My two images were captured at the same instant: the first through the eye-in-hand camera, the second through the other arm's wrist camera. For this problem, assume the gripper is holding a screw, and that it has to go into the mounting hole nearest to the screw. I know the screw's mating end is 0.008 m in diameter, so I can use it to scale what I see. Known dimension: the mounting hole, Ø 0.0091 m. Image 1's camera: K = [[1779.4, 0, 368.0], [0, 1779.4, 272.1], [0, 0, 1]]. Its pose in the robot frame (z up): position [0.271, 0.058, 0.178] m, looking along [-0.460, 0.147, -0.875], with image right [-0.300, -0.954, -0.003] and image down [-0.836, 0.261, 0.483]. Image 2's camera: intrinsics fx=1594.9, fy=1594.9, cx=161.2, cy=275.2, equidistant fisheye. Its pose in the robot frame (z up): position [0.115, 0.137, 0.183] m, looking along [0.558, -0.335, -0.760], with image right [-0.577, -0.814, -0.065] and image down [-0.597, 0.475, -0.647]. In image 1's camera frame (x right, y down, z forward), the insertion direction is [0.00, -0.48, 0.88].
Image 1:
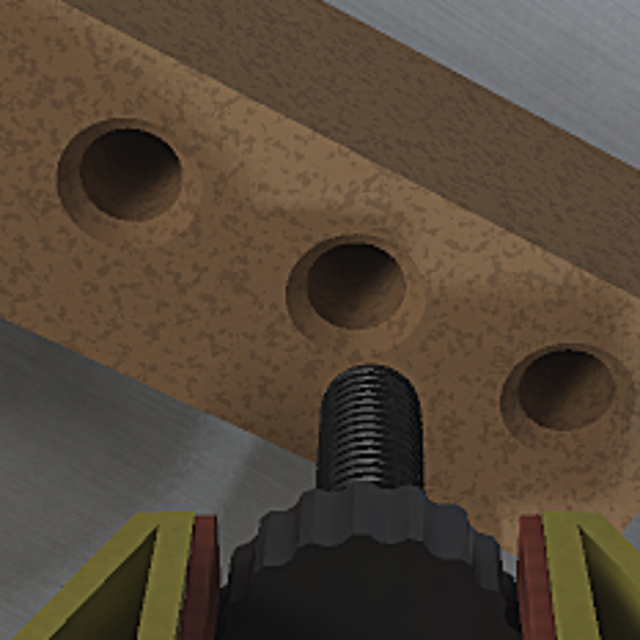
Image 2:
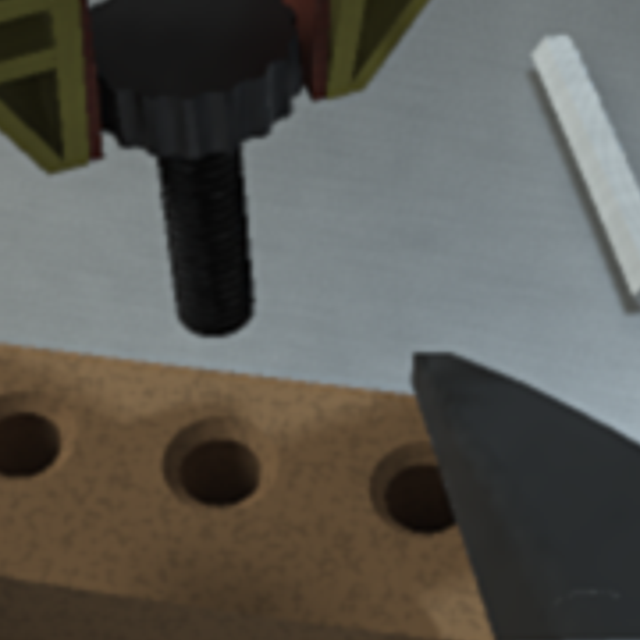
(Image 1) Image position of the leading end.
(371, 406)

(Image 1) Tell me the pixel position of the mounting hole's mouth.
(355, 296)

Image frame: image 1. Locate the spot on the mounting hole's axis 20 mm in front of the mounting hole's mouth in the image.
(353, 419)

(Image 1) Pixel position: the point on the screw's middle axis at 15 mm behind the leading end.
(370, 505)

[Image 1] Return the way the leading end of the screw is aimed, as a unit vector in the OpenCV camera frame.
[0.01, -0.40, 0.92]

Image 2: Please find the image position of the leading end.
(216, 311)

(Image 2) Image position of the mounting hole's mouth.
(220, 463)

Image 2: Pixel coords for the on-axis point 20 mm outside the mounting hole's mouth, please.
(212, 351)

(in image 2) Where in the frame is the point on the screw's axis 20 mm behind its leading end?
(199, 157)

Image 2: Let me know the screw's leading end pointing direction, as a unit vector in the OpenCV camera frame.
[0.10, 0.71, 0.70]

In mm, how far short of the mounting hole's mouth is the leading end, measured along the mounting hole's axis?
22.4 mm

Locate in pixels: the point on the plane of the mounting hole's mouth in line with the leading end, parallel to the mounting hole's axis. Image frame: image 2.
(223, 439)

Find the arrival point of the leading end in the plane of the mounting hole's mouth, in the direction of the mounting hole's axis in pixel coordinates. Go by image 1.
(371, 269)

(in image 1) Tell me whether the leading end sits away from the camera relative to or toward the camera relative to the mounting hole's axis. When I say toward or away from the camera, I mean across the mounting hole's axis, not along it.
toward

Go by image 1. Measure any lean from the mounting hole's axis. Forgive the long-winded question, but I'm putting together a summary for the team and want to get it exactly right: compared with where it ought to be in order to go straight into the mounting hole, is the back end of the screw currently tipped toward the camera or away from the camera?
Toward

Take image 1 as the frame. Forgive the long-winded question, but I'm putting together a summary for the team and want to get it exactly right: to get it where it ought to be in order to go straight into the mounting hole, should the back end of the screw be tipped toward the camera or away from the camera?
Away

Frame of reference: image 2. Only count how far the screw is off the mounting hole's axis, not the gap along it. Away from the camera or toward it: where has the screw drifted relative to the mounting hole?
Away from it

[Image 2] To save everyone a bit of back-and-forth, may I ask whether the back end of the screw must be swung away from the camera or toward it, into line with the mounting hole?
Toward

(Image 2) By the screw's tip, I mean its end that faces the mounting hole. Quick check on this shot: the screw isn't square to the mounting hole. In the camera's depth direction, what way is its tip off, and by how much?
Toward the camera, 5°
